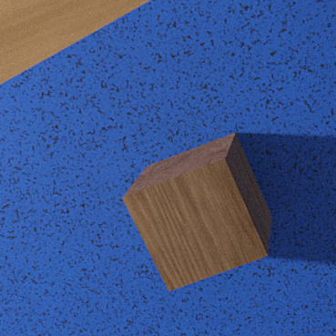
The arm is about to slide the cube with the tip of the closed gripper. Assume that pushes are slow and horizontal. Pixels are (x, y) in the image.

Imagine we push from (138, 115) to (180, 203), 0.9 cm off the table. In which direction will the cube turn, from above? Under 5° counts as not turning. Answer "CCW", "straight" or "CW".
CCW
